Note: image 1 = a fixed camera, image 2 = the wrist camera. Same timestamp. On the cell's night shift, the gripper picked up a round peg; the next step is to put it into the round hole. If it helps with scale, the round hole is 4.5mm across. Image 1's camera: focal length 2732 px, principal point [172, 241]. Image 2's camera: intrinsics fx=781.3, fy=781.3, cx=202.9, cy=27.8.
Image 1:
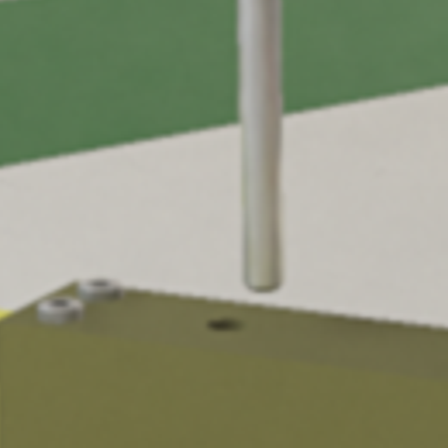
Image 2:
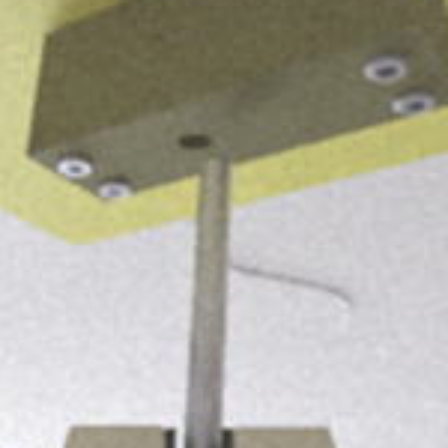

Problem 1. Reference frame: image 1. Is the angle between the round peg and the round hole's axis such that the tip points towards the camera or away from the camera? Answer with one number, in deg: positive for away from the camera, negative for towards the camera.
-2
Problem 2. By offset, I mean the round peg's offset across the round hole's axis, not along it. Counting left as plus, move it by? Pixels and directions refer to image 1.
3.7 mm
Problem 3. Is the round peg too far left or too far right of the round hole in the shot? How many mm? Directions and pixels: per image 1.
Right, 3.7 mm
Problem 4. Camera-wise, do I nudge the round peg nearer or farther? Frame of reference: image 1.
farther
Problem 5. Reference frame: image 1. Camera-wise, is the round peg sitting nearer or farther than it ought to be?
nearer
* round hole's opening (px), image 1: [227, 325]
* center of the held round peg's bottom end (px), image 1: [264, 289]
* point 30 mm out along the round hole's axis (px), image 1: [228, 33]
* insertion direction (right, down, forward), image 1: [0.00, 0.97, 0.24]
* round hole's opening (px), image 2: [194, 141]
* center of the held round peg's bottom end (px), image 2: [216, 160]
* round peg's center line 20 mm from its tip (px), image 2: [208, 319]
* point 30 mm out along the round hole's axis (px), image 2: [191, 381]
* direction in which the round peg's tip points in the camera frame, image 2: [0.06, -0.80, 0.60]
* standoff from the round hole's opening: 4.1 mm
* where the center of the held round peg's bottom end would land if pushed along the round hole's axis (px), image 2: [216, 132]
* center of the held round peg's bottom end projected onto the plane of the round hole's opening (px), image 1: [264, 328]
